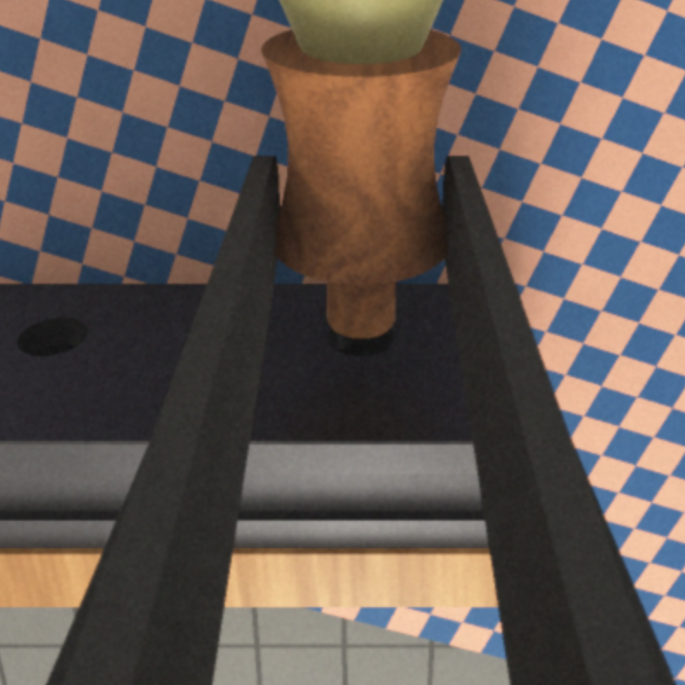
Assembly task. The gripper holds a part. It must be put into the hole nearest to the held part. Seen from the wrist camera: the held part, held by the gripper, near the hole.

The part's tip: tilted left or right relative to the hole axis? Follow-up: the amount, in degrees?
0 degrees
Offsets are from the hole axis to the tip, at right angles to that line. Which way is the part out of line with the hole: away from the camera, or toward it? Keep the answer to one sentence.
It is out of line toward the camera.
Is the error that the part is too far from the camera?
No
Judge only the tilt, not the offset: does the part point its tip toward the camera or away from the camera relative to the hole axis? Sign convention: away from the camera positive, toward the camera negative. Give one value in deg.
0
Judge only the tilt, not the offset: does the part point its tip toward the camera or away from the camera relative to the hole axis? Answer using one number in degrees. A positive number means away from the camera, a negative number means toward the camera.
0
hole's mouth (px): [361, 336]
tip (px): [361, 320]
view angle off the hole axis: 56 degrees
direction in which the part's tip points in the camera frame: [0.00, 0.90, 0.43]
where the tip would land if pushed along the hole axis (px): [361, 360]
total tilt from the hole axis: 0 degrees
